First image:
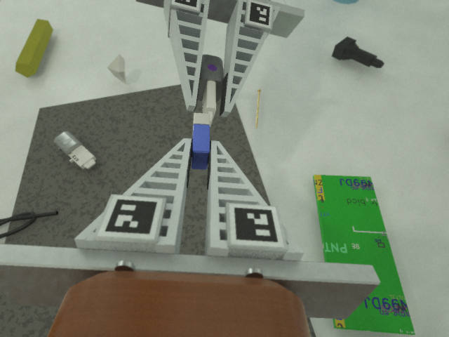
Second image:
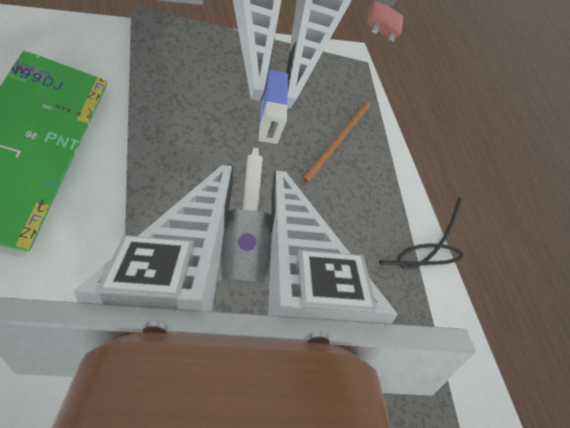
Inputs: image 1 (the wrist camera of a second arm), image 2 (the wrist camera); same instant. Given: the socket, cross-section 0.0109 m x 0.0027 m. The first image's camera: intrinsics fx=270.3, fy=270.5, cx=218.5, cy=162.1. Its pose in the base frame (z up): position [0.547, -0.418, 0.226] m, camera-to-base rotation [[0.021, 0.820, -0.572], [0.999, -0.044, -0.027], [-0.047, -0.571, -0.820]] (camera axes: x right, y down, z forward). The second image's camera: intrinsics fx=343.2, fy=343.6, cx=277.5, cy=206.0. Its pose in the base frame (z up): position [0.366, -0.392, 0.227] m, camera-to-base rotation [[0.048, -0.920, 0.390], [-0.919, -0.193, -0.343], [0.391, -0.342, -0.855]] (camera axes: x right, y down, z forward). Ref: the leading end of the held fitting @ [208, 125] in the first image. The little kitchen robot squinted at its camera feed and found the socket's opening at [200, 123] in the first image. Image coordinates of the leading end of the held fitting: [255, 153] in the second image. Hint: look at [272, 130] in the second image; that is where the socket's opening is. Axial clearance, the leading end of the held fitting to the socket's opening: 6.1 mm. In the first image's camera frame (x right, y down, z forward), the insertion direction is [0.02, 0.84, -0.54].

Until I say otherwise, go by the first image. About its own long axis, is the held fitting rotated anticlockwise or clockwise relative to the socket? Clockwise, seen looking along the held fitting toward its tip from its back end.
anticlockwise
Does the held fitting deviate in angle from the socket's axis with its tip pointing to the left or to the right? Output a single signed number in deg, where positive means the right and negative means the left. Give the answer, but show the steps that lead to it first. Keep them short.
Tip at [208, 125]
50 mm back along its center line: [209, 70]
If it were straight, that would be at [208, 68]
The difference has a component of 1.0 px to the right
At about 1.48 px/mm, that's 1.0 / 1.48 = 0.7 mm
Its back end leans asin(0.7 / 50) = 1° that way, so its tip points to the left
Answer: -1
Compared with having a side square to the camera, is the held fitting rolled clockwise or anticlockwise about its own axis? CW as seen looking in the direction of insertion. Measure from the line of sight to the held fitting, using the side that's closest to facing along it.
anticlockwise
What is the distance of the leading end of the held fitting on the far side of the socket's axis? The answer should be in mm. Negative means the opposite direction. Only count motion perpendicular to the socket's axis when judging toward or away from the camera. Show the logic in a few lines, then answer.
The first image: tip at [208, 125], socket at [200, 123]
The second image: tip at [255, 153], socket at [272, 130]
Let g be the gap along the axis, d the offset away from the first image's camera, and s the offset to the right in the first image
s ≈ 4.2 mm
In the first image it looks -1.0 mm out along the axis: 0.76 g - 0.65 d + 0.01 s = -1.0
In the second image it looks 9.3 mm out along the axis: 0.79 g + 0.59 d - 0.16 s = 9.3
Solving: g = 6.1 mm, d = 8.7 mm
Answer: 8.7
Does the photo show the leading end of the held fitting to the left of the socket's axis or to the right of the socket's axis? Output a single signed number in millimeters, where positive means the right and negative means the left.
4.2
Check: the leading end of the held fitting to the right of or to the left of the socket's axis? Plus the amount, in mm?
4.2 mm right
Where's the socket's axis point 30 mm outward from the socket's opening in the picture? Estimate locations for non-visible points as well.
[201, 85]
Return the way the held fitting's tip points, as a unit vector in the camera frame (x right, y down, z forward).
[0.01, 0.83, -0.57]
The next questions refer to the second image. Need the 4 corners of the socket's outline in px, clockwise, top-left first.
[271, 121], [278, 122], [272, 139], [266, 138]
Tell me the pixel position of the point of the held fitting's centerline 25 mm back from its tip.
[250, 209]
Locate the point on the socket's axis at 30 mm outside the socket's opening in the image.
[268, 198]
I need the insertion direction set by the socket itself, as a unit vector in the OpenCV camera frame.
[0.03, -0.90, 0.42]
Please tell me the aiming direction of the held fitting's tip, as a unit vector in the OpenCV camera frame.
[0.05, -0.91, 0.40]
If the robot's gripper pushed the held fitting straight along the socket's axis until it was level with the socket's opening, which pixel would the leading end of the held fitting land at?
[256, 140]
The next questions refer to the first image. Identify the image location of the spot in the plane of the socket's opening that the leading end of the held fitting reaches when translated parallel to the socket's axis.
[208, 134]
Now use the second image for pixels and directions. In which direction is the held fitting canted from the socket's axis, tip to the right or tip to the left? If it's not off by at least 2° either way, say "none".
none
